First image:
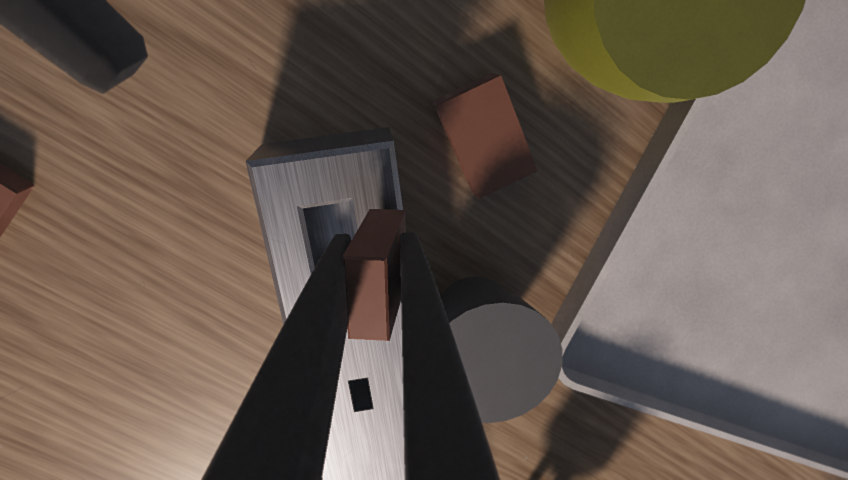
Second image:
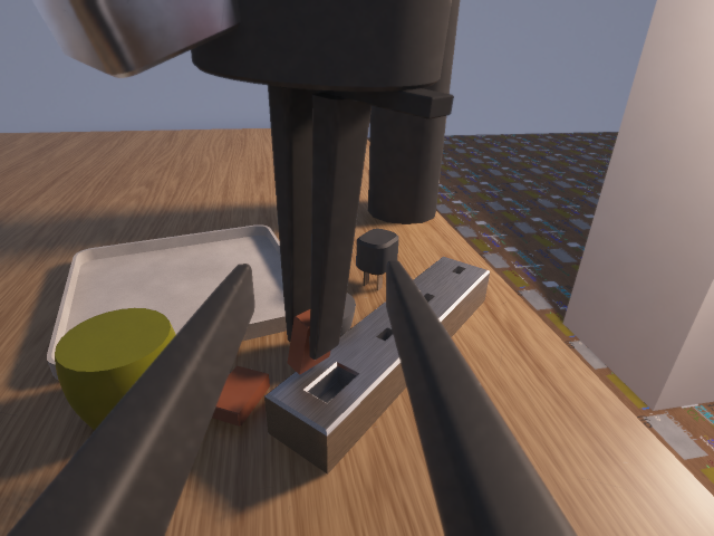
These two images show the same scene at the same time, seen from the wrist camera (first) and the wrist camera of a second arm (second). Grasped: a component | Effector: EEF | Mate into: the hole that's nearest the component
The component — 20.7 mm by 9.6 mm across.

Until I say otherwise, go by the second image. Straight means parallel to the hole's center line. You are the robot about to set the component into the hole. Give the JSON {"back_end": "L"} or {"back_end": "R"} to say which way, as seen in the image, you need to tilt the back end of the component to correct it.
{"back_end": "L"}
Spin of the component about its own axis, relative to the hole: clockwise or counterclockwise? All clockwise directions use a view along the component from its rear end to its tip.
clockwise
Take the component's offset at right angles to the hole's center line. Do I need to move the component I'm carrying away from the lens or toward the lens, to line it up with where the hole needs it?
I need to move it toward the lens.
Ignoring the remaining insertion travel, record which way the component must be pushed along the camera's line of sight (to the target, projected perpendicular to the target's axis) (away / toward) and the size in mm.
Toward, 10.1 mm
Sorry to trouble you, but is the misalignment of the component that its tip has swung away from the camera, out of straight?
Yes
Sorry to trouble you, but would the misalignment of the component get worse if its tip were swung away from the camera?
Yes
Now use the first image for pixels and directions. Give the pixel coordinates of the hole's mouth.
(333, 246)
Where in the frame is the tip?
(388, 244)
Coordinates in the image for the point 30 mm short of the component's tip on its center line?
(368, 295)
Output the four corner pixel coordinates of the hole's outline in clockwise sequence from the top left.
(302, 209), (348, 202), (362, 281), (318, 288)
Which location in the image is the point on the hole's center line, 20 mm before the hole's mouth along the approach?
(329, 274)
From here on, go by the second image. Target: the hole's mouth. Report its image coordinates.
(332, 381)
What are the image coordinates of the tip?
(308, 360)
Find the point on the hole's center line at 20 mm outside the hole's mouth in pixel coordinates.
(332, 349)
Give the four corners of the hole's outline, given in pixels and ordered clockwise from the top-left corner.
(307, 389), (337, 363), (356, 373), (327, 401)
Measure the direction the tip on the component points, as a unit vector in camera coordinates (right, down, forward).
[-0.19, 0.81, 0.56]
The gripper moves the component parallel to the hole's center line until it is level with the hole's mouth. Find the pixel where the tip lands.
(308, 369)
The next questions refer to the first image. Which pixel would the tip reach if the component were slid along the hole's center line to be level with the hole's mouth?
(387, 237)
